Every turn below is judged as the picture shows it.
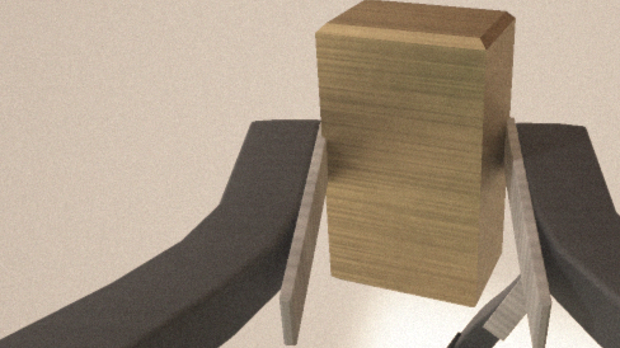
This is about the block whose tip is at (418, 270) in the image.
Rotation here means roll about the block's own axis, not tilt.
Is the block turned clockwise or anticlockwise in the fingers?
Clockwise

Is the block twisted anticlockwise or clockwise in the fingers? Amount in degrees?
Clockwise, 19°
